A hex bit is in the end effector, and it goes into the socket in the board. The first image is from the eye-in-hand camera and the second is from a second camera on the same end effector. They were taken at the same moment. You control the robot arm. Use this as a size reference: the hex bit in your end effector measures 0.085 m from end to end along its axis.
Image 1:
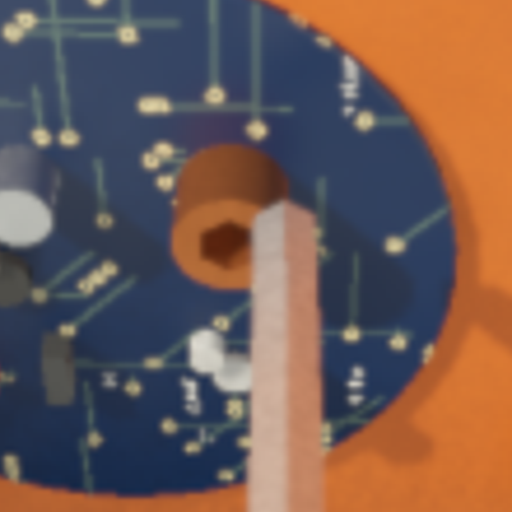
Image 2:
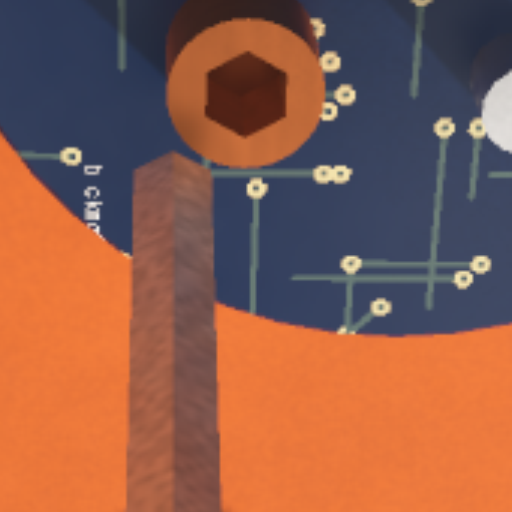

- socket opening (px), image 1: (230, 246)
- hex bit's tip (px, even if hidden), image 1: (284, 227)
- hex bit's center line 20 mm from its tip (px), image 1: (285, 347)
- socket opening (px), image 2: (246, 95)
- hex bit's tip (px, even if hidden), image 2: (172, 186)
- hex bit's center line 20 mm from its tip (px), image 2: (173, 342)
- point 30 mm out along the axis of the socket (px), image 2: (264, 275)
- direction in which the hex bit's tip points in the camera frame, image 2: [-0.02, -0.67, 0.75]
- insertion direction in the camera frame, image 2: [-0.04, -0.56, 0.83]
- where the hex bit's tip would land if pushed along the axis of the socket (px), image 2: (172, 165)
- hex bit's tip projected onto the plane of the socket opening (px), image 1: (284, 202)
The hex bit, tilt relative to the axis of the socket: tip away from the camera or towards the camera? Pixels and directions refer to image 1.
away
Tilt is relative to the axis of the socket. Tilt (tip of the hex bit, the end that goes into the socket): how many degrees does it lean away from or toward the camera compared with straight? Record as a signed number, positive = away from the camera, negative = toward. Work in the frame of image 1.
7.7°
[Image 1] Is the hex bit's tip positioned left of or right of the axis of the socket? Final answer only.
right
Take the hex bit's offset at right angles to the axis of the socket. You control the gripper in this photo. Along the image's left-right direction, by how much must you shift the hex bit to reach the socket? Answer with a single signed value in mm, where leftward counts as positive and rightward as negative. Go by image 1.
+6 mm
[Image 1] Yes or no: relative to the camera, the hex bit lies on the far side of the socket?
No
